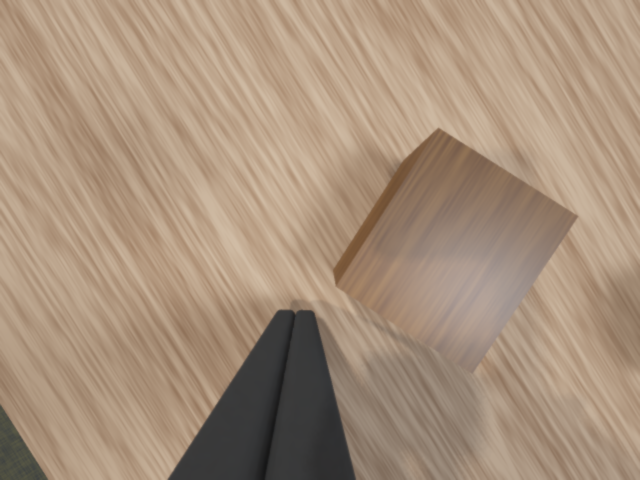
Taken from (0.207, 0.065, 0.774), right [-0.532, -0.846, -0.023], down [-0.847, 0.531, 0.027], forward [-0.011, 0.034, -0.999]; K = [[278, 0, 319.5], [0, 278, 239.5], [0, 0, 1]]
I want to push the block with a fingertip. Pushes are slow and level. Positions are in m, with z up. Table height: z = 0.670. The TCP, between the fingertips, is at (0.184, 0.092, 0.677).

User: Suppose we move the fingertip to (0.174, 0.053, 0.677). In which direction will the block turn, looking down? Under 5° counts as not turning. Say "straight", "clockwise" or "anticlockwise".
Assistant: anticlockwise

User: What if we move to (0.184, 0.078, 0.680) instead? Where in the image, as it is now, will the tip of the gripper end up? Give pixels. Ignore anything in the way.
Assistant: (331, 308)

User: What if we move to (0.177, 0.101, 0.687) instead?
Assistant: (281, 371)
